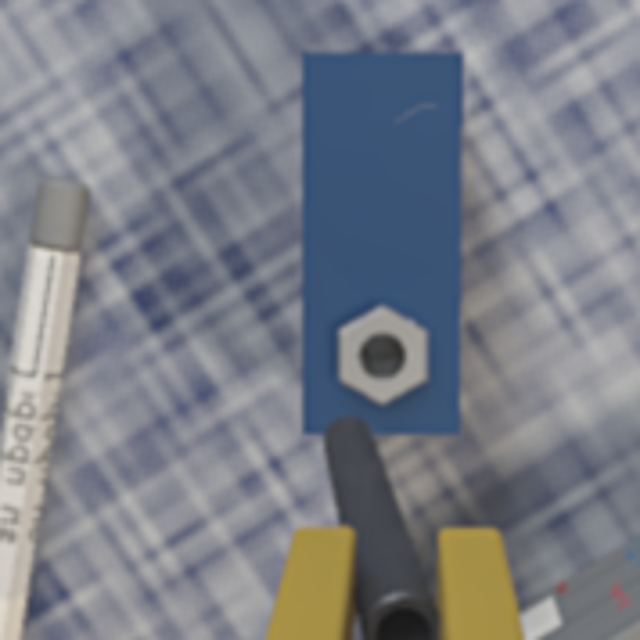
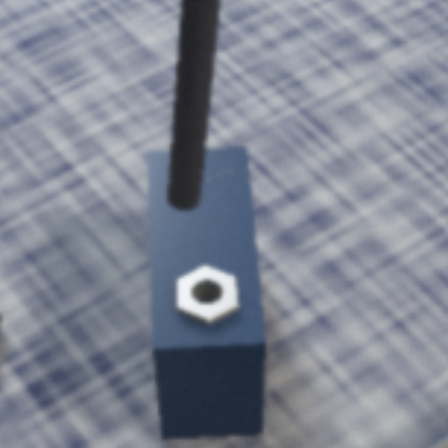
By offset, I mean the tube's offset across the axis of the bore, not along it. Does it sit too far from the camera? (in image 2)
No.

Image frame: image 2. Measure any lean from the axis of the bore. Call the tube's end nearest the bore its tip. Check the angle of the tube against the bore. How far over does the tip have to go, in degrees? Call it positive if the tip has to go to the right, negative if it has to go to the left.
+6°

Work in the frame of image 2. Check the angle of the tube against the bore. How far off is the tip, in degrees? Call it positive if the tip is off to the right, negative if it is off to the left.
-6°

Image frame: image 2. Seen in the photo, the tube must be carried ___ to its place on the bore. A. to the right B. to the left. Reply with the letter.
A

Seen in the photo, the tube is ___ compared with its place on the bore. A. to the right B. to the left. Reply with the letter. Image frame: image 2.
B

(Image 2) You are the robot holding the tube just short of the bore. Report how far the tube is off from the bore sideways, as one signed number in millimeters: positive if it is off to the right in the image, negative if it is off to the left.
-3.7 mm
